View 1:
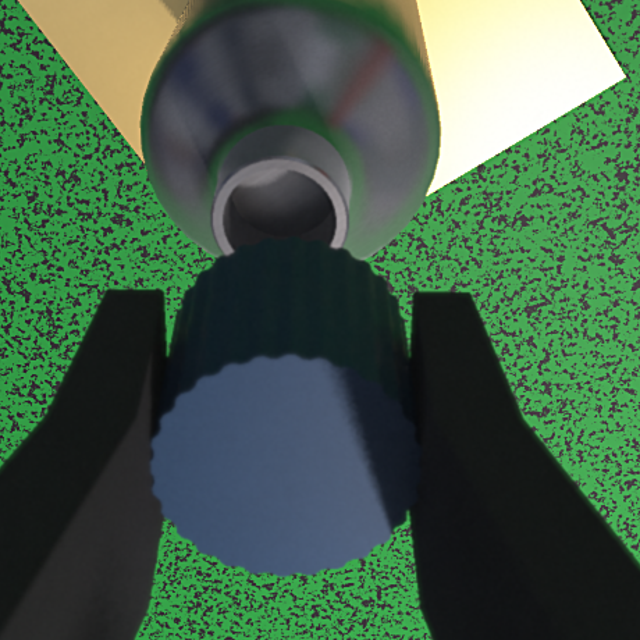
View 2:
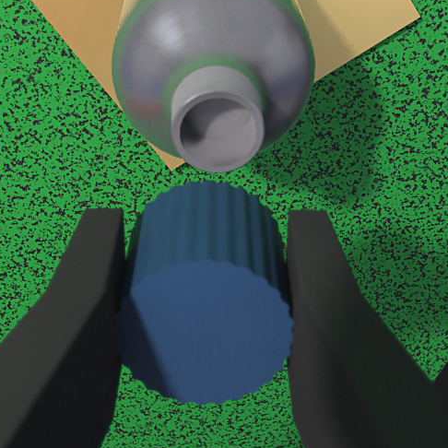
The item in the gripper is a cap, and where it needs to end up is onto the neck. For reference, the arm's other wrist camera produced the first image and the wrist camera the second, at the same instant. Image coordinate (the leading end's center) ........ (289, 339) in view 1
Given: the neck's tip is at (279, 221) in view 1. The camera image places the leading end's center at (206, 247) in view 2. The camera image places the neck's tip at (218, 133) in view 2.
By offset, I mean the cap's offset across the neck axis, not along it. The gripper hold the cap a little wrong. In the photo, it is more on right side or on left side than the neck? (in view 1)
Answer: Right side

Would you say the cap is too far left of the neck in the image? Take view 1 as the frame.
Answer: No

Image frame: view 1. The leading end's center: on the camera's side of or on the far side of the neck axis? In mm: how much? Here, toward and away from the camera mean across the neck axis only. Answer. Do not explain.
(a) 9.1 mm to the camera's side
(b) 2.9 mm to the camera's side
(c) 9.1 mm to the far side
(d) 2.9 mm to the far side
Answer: b

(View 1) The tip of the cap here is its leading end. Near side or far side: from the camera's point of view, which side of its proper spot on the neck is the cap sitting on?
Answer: Near side

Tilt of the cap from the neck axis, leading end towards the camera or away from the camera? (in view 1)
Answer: towards

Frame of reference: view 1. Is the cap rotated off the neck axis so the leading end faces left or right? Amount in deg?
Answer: 2 degrees left

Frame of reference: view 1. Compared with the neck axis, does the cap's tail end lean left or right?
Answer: right
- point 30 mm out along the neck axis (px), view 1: (266, 325)
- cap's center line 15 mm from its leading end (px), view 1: (287, 419)
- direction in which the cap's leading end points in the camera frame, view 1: [-0.01, -0.43, 0.90]
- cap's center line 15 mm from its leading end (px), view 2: (204, 301)
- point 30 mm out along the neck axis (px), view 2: (223, 209)
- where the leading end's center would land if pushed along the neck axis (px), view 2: (203, 144)
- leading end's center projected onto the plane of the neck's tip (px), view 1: (302, 205)

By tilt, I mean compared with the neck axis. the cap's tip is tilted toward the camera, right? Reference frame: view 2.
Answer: no

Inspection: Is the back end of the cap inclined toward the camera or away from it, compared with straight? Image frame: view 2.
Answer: The back end is inclined 2° toward the camera.

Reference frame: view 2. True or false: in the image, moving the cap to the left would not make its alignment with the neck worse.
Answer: False

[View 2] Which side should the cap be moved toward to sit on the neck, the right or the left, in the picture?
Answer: right
